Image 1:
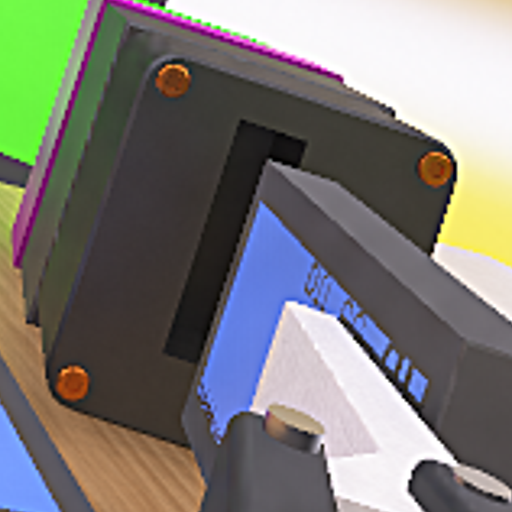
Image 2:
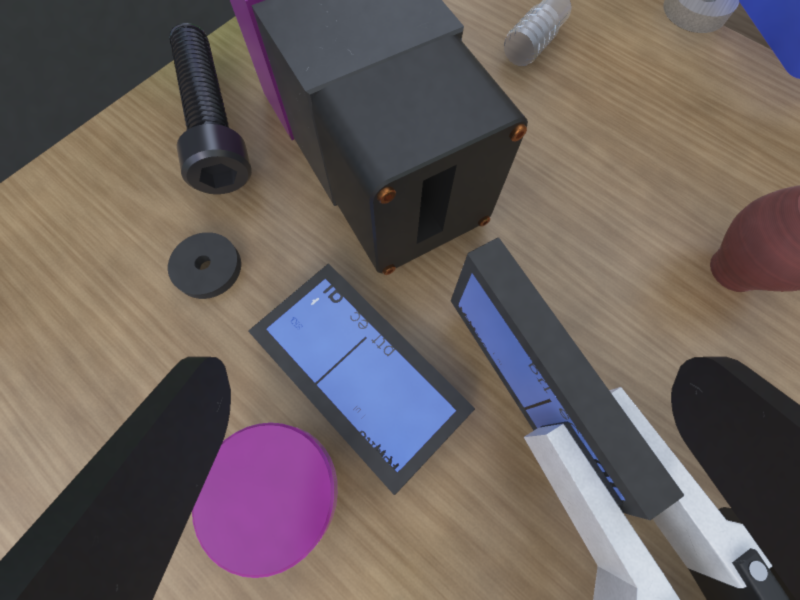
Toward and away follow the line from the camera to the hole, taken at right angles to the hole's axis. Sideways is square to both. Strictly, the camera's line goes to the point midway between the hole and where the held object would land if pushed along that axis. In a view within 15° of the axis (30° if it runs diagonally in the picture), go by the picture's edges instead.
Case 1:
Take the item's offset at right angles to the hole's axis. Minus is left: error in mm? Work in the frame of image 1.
-1.8 mm
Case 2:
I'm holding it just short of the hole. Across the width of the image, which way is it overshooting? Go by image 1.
To the left.
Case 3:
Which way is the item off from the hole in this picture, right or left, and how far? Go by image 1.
Left, 1.8 mm
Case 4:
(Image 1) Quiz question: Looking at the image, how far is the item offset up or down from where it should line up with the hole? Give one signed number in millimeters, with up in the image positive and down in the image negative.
-0.9 mm
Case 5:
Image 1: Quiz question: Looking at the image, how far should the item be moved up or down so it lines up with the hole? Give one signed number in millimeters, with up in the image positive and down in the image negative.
+0.9 mm
